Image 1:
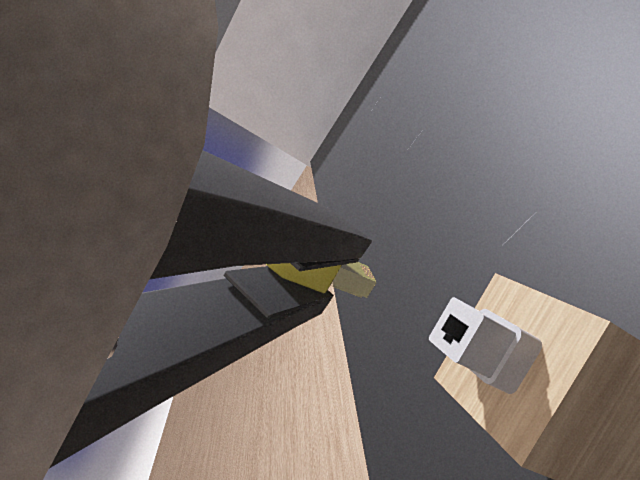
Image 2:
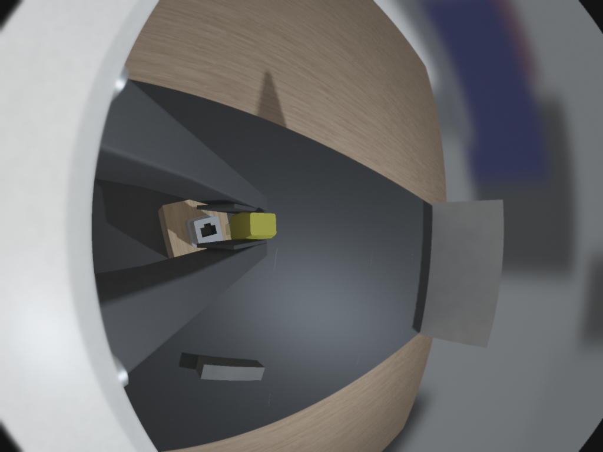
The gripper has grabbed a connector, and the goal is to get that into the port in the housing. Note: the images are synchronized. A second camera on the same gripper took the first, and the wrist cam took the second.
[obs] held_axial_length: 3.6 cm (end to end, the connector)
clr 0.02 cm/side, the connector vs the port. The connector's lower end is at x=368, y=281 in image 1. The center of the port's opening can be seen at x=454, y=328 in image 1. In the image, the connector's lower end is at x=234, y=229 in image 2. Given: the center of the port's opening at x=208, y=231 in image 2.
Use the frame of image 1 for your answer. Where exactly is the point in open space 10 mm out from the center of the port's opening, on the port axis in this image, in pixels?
x=433, y=317
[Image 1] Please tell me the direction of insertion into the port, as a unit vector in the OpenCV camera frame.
[0.84, 0.44, 0.32]
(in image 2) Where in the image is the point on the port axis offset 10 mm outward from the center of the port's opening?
x=212, y=231
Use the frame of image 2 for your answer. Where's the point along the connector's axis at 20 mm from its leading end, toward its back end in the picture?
x=248, y=227
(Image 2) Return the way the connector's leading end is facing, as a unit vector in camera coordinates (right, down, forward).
[-0.63, 0.09, 0.77]
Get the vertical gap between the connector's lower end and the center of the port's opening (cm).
3.63
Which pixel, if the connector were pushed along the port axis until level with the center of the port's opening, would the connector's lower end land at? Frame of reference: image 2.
x=216, y=229
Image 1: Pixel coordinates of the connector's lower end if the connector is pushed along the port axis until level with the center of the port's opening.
x=445, y=321
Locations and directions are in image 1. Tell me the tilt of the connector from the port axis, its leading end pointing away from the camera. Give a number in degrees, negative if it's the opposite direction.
-0.7
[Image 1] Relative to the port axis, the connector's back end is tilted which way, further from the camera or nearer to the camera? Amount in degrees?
0.7 deg further
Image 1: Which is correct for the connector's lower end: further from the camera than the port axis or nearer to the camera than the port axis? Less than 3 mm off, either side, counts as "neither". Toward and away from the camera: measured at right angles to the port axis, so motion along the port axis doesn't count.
further
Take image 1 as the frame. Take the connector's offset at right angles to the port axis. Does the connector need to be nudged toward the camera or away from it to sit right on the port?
Toward it
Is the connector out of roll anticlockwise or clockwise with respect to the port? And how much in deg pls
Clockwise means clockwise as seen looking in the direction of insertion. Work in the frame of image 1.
13.2 deg clockwise
